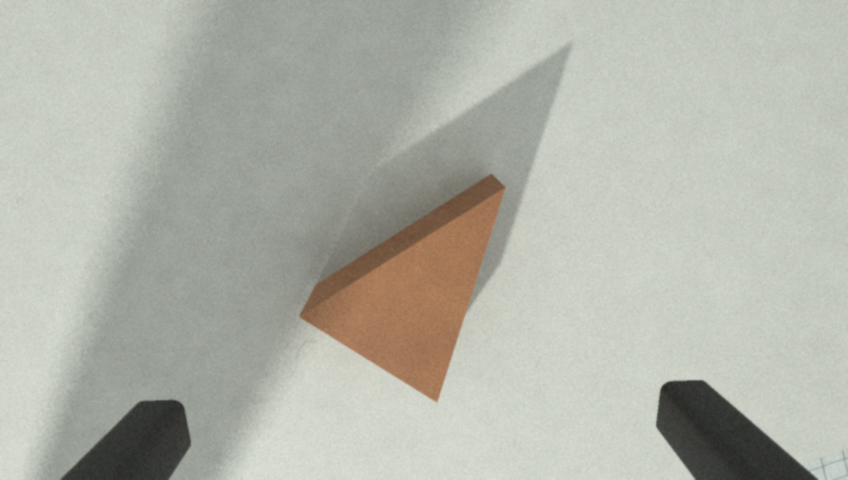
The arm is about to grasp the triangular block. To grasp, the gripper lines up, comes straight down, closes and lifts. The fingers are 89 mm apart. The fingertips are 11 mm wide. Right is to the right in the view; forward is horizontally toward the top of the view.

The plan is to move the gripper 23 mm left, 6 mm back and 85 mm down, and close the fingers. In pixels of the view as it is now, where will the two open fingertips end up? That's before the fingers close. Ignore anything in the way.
(231, 287) and (477, 278)

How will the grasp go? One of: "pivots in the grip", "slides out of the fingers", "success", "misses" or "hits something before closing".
success

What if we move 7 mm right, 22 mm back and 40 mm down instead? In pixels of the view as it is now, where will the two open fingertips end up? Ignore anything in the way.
(285, 400) and (602, 388)

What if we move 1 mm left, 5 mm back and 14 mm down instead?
(217, 403) and (621, 388)

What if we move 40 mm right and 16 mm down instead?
(400, 375) and (797, 360)
